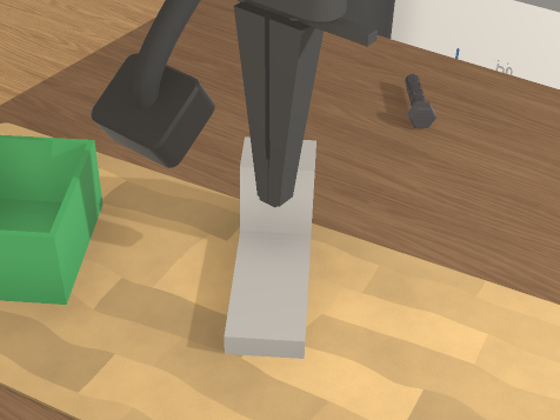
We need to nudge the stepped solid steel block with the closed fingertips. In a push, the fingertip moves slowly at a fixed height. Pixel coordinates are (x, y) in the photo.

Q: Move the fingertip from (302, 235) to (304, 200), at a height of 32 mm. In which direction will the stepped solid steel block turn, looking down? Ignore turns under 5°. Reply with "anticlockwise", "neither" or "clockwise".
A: anticlockwise
